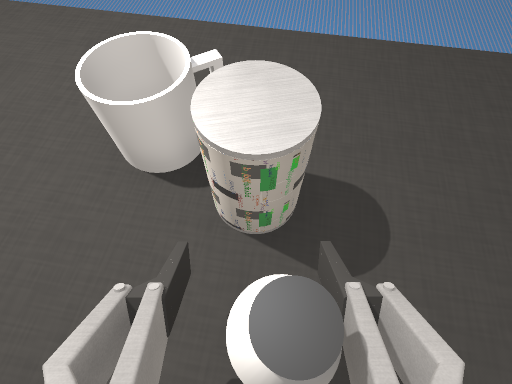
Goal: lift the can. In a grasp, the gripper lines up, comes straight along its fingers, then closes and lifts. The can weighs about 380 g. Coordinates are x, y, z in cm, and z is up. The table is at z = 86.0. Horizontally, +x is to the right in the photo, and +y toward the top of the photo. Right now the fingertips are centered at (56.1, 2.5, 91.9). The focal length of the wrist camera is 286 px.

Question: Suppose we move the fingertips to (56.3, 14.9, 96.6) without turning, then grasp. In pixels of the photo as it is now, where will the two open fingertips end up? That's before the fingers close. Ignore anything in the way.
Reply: (199, 53) and (315, 53)

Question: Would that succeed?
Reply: No
